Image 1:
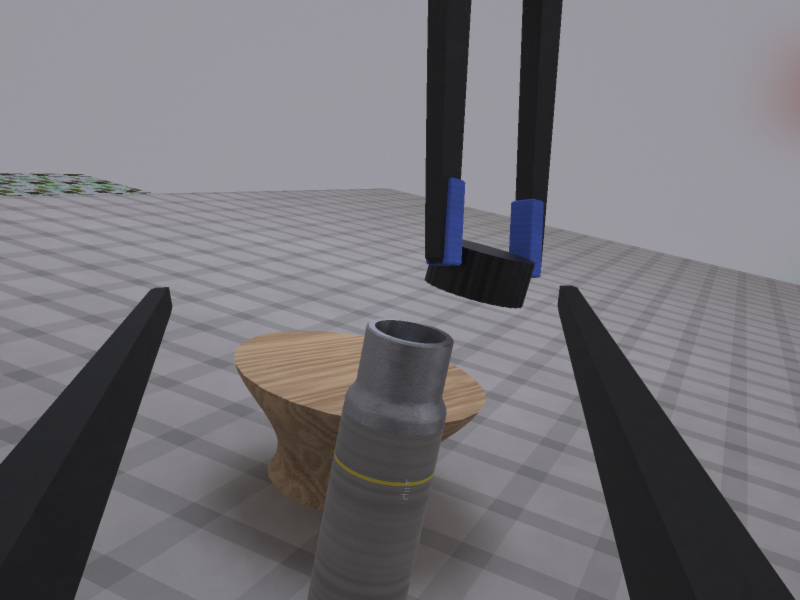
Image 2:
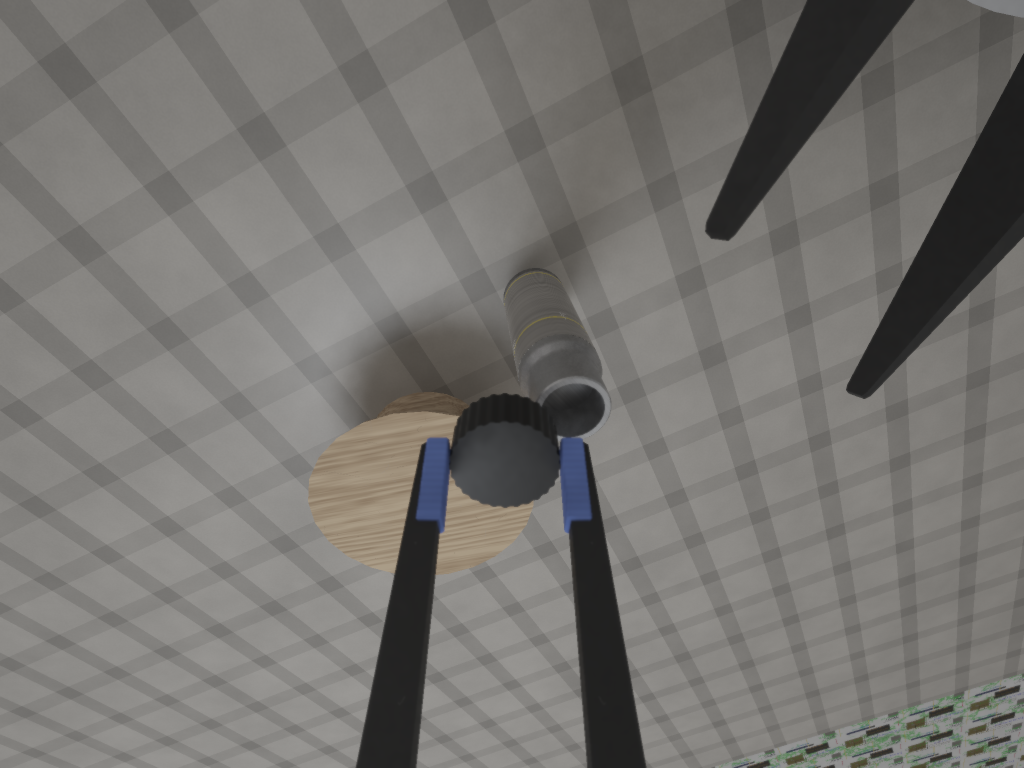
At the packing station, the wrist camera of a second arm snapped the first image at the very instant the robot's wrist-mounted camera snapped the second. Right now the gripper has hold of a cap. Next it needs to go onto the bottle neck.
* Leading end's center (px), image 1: [473, 292]
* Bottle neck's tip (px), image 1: [410, 331]
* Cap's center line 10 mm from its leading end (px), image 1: [482, 259]
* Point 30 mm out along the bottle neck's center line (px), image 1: [432, 224]
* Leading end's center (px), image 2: [505, 436]
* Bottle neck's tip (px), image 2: [572, 411]
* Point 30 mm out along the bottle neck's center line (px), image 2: [595, 477]
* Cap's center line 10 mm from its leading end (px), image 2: [504, 459]
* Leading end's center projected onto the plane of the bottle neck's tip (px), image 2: [502, 414]
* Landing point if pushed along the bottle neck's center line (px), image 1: [465, 328]
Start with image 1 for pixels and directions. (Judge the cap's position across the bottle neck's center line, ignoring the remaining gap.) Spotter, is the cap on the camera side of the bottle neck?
No
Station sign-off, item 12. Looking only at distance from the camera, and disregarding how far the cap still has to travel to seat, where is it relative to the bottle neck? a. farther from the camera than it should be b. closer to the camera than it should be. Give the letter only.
a
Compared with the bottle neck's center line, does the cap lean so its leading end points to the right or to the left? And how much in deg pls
4 deg left
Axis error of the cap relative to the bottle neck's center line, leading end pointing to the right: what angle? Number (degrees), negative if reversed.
-4
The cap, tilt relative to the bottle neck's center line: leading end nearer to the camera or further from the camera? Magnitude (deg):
3 deg nearer
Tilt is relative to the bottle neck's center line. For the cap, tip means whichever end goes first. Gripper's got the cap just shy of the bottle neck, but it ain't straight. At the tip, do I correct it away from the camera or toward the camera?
Away
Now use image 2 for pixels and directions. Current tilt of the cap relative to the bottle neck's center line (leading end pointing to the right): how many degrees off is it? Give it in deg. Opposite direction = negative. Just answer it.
+5
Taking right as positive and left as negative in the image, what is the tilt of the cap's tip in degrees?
5°
